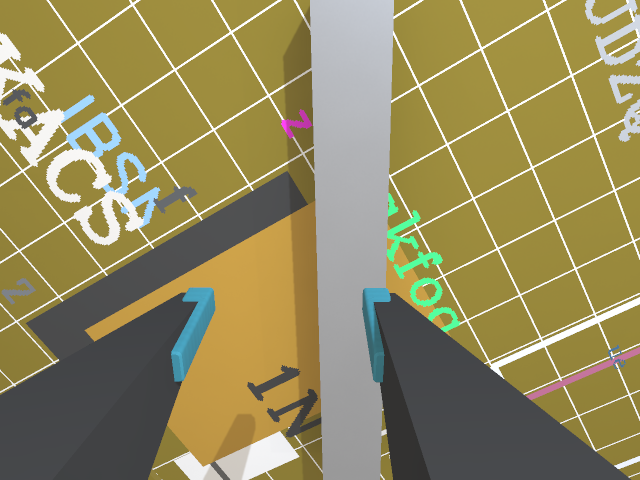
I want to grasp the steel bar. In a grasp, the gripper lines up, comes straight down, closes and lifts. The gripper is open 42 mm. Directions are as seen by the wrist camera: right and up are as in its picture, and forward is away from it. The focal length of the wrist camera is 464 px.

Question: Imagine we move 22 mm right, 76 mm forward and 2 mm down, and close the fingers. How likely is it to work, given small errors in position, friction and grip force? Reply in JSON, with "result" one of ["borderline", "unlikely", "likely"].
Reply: {"result": "borderline"}

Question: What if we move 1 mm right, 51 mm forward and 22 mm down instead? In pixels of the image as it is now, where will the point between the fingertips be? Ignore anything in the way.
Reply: (299, 338)

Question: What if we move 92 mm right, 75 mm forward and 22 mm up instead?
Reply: (505, 228)

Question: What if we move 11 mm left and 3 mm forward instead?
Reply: (252, 296)

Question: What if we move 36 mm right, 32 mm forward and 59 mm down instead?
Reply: (395, 454)
